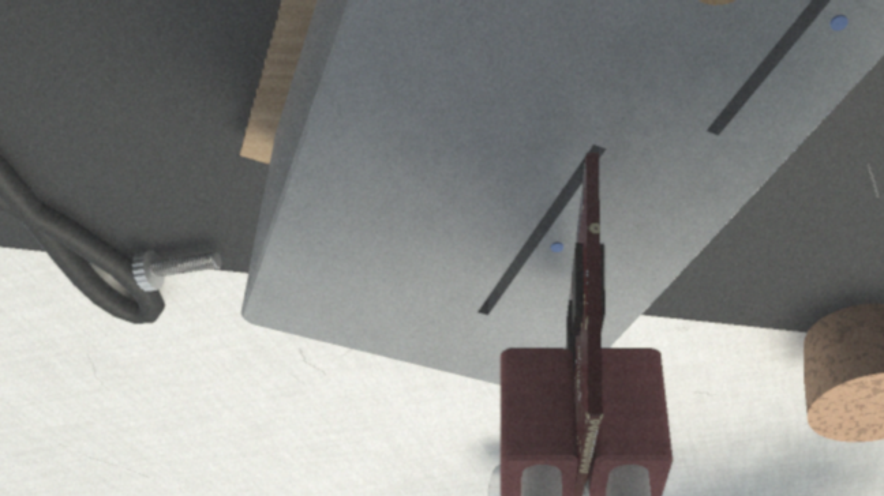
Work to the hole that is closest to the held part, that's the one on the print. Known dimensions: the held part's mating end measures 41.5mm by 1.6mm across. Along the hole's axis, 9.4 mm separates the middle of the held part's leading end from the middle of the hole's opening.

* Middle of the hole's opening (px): (534, 239)
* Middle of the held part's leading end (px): (580, 245)
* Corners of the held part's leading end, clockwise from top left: (586, 152), (599, 152), (576, 315), (566, 315)
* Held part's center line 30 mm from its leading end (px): (581, 441)
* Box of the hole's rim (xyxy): [476, 144, 606, 315]
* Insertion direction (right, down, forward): [0.01, -0.84, 0.54]
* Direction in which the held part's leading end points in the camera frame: [0.03, -0.91, 0.41]
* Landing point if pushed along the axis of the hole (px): (578, 196)
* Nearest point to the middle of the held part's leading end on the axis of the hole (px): (535, 286)
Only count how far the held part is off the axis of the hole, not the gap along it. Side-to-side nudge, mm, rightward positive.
-6.7 mm
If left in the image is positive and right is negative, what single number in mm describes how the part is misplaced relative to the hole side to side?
-6.7 mm
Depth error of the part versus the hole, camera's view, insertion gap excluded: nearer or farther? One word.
nearer
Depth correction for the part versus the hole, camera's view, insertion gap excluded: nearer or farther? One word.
farther
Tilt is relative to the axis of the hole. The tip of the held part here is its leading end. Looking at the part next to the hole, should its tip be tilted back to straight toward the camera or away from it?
Its tip should be tilted back away from the camera.
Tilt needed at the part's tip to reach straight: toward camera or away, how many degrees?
Away, 8°
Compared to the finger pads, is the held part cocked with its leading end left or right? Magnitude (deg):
Right, 2°
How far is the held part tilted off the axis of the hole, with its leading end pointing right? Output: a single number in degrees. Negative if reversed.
2
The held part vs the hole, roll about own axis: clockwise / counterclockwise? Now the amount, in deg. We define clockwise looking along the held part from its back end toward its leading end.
Counterclockwise, 24°
